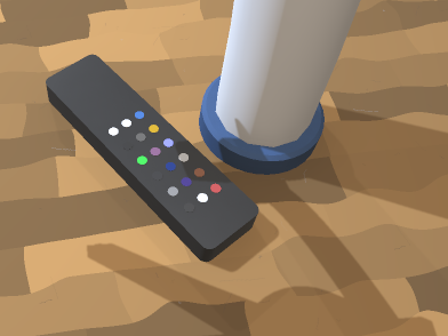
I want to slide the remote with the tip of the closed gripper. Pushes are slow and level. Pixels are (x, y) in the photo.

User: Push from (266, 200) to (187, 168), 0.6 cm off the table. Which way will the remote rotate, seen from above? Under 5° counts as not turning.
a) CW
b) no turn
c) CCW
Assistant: a
